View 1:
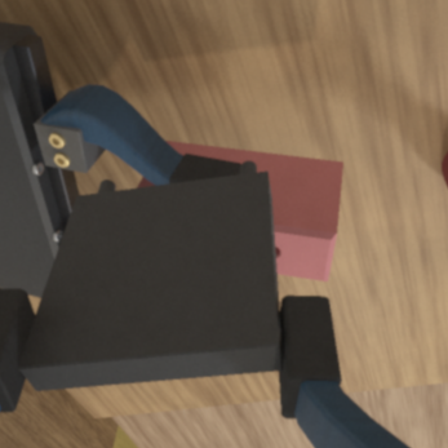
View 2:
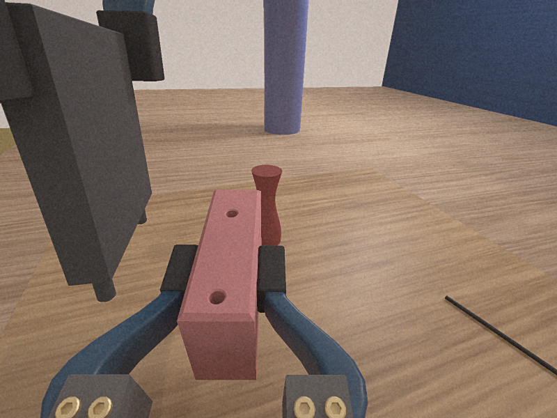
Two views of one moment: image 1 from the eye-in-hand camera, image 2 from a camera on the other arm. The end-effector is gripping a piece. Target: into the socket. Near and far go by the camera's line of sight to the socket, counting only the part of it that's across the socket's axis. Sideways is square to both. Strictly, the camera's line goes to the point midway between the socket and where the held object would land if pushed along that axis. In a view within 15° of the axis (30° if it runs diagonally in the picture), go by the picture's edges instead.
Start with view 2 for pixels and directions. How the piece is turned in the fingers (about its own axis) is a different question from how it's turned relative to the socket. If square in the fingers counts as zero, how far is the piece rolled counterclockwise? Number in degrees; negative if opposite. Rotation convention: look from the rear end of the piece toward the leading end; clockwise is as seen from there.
11

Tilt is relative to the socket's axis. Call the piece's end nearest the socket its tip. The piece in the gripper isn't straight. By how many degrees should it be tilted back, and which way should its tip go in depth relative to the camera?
10°, tip away from the camera

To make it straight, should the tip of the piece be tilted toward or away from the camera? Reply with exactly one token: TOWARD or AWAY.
AWAY

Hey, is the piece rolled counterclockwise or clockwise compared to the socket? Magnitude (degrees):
Counterclockwise, 10°

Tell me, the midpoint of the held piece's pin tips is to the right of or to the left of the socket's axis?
Left
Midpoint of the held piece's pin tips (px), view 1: (177, 175)
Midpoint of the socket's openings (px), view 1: (210, 242)
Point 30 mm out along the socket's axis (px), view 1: (189, 307)
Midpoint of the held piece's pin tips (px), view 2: (127, 252)
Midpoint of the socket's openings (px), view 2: (225, 248)
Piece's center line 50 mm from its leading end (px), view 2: (91, 105)
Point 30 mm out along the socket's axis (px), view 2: (218, 183)
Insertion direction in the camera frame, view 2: [-0.02, 0.80, 0.60]
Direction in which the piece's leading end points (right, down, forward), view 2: [-0.02, 0.90, 0.44]
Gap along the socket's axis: 6 mm
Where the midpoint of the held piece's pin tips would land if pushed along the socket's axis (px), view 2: (131, 264)
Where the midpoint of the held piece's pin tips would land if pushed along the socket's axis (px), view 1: (182, 164)
